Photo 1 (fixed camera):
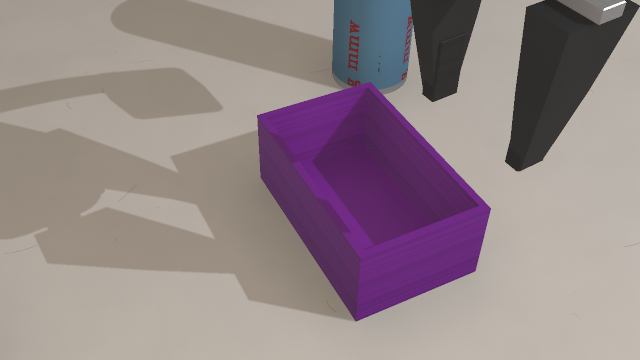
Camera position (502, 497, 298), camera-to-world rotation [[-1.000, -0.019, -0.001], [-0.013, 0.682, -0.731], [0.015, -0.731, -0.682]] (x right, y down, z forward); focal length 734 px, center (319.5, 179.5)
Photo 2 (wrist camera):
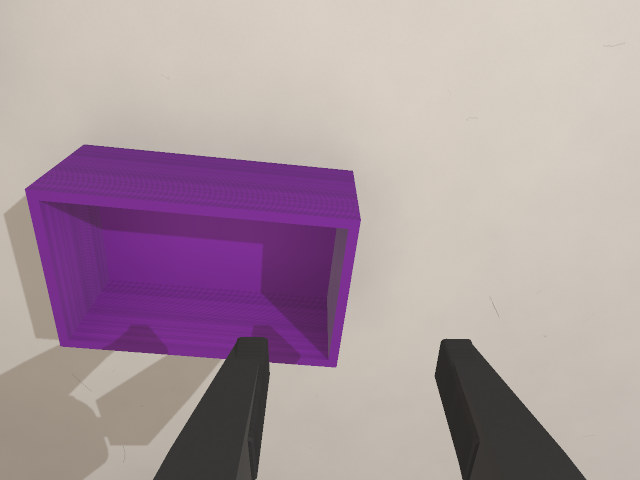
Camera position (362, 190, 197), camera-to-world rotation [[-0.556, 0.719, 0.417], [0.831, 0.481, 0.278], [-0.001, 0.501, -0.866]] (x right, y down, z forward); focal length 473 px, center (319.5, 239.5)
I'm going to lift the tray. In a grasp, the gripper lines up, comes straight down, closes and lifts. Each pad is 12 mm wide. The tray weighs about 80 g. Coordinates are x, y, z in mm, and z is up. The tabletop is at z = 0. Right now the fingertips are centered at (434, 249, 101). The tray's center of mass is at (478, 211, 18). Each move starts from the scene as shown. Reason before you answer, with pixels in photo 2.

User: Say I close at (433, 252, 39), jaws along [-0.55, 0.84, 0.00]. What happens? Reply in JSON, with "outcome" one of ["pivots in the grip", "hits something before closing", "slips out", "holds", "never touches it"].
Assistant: Open fingertips: (291, 244) and (410, 245)
Their height above the table: 39 mm
Way in: clear.
The fingers overlap it by 8 mm from their tips.
Width at the pads: 4 mm
Once gripped, the pads press on it head-on.
Weight: about 80 g
Center of mass: (212, 250), 59 mm horizontally from the middle of where it's gripped
The pads can hold that.
Answer: {"outcome": "holds"}

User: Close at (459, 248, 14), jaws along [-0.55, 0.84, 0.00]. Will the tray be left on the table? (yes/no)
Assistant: Open fingertips: (257, 252) and (358, 253)
Their height above the table: 14 mm
Way in: clear.
The fingers overlap it by 33 mm from their tips.
Width at the pads: 4 mm
Once gripped, the pads press on it head-on.
Weight: about 80 g
Center of mass: (212, 250), 56 mm horizontally from the middle of where it's gripped
The pads can hold that.
Answer: no

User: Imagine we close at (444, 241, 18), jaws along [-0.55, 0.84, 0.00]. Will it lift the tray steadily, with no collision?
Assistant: Open fingertips: (259, 226) and (365, 227)
Their height above the table: 18 mm
Way in: clear.
The fingers overlap it by 30 mm from their tips.
Width at the pads: 4 mm
Once gripped, the pads press on it head-on.
Weight: about 80 g
Center of mass: (212, 250), 59 mm horizontally from the middle of where it's gripped
The pads can hold that.
Answer: Yes

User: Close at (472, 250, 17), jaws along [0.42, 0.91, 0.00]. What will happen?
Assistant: Open fingertips: (267, 242) and (322, 312)
Their height above the table: 17 mm
Way in: a finger hits the tray at (336, 352).
Answer: A finger hits the tray on the way in.

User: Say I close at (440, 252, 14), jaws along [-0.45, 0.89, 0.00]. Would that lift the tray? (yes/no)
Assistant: Open fingertips: (286, 222) and (390, 234)
Their height above the table: 14 mm
Way in: clear.
The fingers overlap it by 33 mm from their tips.
Width at the pads: 4 mm
Once gripped, the pads press on it head-on.
Weight: about 80 g
Center of mass: (212, 250), 58 mm horizontally from the middle of where it's gripped
The pads can hold that.
Answer: yes
